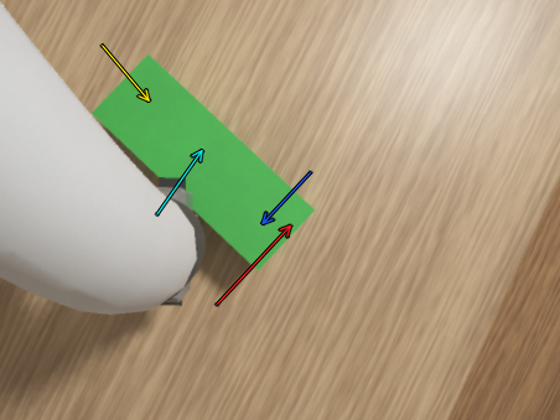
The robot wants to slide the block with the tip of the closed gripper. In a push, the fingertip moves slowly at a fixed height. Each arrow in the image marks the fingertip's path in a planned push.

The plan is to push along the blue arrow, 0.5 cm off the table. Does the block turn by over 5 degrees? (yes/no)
yes
